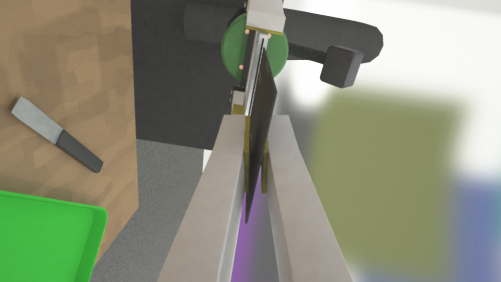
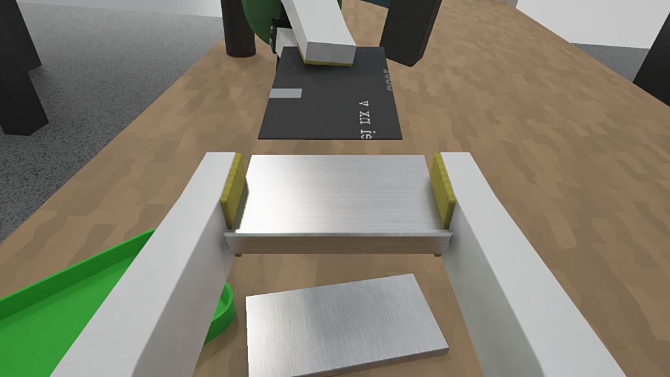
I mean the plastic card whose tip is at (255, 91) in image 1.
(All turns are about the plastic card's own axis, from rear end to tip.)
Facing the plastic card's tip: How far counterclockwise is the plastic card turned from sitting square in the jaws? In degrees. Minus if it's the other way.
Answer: 10

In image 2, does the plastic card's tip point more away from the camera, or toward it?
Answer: toward
